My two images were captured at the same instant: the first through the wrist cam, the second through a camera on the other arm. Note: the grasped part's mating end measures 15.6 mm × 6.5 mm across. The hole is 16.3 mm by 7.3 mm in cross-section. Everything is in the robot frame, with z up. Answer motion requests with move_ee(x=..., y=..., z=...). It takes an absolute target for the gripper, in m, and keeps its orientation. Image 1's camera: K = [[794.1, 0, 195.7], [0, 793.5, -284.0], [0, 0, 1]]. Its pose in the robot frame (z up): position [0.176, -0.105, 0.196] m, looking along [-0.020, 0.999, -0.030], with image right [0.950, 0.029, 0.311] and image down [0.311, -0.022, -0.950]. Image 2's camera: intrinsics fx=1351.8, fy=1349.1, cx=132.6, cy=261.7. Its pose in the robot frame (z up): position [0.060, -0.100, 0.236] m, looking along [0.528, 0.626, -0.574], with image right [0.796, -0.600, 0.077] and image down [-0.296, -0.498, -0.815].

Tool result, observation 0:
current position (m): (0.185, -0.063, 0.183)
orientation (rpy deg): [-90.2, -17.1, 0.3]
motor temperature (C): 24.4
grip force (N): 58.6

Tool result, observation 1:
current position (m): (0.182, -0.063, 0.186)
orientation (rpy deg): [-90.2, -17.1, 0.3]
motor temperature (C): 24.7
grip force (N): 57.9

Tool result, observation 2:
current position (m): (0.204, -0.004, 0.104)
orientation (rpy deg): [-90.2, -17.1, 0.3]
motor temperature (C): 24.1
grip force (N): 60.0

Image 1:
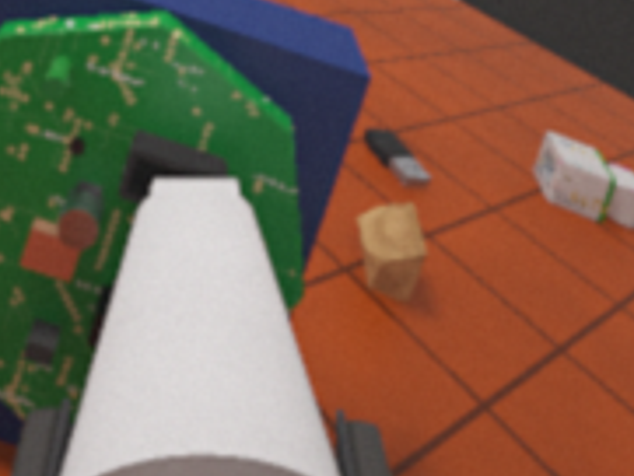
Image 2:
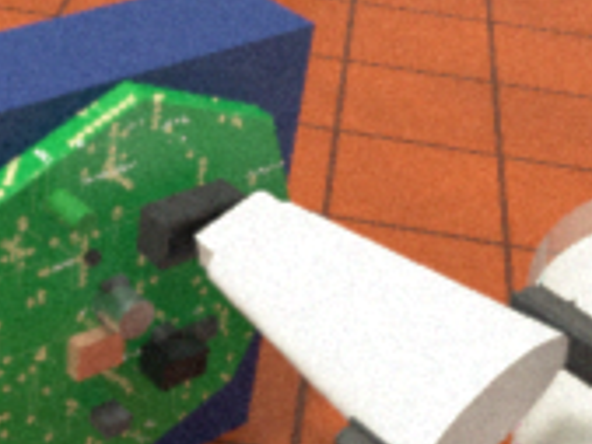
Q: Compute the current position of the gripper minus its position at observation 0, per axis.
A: (0.019, 0.059, -0.079)
